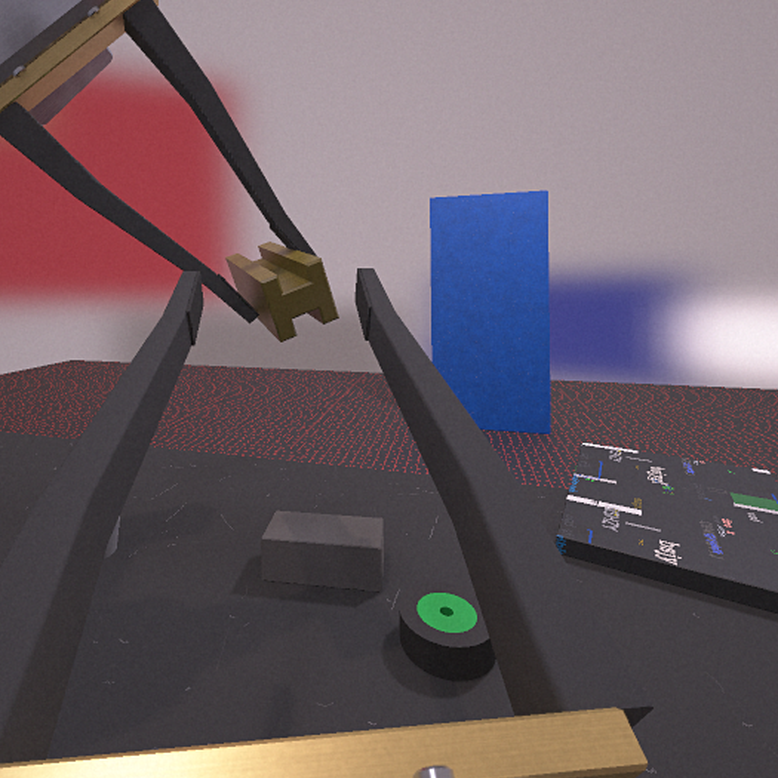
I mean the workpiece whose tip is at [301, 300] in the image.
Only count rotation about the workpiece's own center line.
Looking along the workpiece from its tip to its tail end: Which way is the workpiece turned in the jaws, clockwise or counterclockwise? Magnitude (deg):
clockwise, 23.5°
